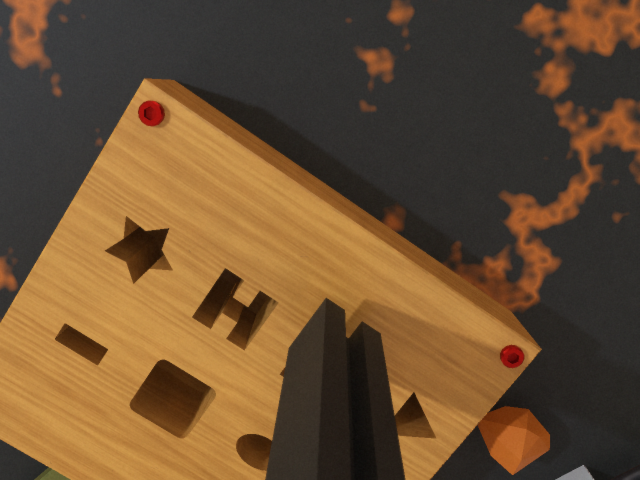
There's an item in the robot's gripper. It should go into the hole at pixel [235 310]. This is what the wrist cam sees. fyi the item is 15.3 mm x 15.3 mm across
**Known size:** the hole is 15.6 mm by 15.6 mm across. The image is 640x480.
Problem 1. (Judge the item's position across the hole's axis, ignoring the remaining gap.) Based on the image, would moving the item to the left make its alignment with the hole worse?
No
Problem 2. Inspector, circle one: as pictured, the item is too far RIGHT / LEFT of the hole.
Right
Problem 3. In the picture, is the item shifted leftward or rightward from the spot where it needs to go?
It's shifted rightward.
